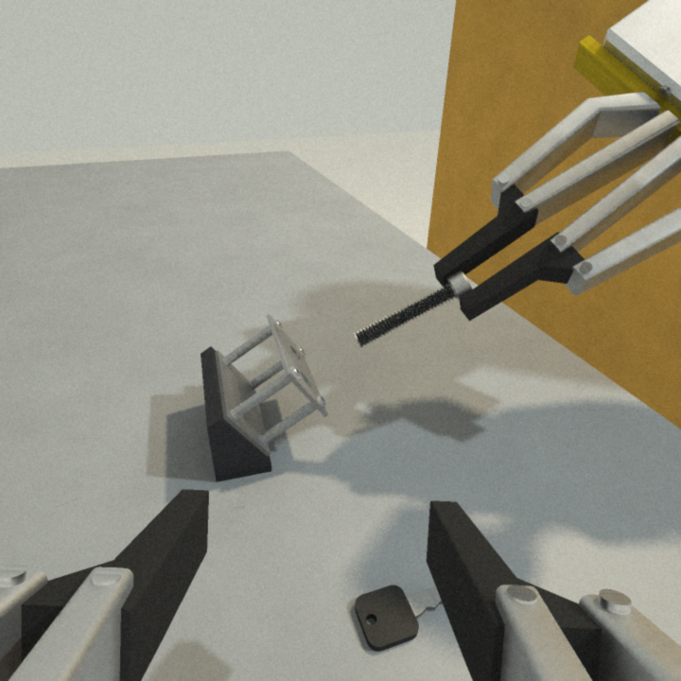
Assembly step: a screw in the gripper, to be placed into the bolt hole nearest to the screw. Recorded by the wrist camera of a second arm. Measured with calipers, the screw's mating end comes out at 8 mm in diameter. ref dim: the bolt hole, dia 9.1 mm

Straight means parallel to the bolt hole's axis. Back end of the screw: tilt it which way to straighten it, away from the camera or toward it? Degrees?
Away from the camera, 5°
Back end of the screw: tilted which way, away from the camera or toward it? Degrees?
Toward the camera, 5°
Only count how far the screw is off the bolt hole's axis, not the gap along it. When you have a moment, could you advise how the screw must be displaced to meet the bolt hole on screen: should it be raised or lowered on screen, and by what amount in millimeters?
Lowered, 2 mm
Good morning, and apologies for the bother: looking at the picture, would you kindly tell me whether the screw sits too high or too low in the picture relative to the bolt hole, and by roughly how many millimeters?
Too high, by 2 mm
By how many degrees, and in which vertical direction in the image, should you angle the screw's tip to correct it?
7° down
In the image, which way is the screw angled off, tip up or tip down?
Tip up
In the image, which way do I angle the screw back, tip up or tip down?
Tip down
